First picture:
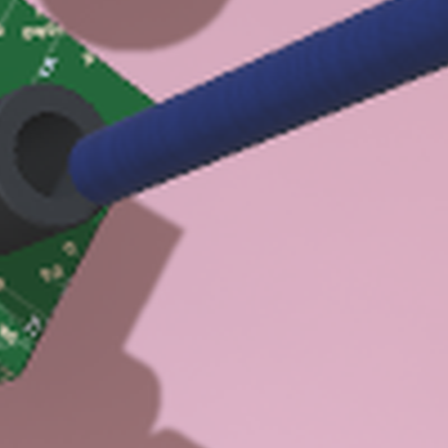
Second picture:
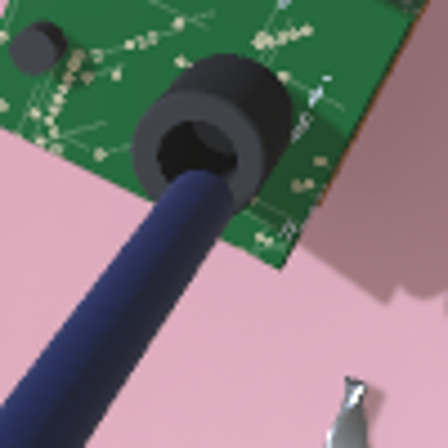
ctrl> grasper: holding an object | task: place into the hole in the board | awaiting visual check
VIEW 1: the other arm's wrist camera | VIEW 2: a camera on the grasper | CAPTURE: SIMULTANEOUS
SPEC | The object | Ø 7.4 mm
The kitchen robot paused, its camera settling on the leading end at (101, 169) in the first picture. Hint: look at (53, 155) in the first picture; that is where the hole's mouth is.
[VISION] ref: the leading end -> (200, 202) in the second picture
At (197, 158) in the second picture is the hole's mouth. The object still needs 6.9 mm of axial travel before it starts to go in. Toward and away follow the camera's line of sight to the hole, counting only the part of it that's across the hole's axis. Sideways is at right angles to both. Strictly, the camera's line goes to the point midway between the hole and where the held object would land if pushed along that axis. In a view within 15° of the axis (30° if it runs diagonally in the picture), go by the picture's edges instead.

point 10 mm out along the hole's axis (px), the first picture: (99, 135)
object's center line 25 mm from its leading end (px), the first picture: (226, 115)
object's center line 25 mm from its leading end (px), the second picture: (136, 294)
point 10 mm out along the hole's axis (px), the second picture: (173, 189)
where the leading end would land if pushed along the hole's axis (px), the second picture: (216, 181)
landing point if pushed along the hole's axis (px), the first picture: (69, 182)

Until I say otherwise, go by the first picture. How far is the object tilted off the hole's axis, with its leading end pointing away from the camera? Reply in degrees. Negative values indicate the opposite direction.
0

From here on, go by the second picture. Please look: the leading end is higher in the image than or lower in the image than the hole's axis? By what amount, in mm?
2.4 mm lower

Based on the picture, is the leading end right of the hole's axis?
yes

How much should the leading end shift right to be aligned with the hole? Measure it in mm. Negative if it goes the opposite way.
-2.2
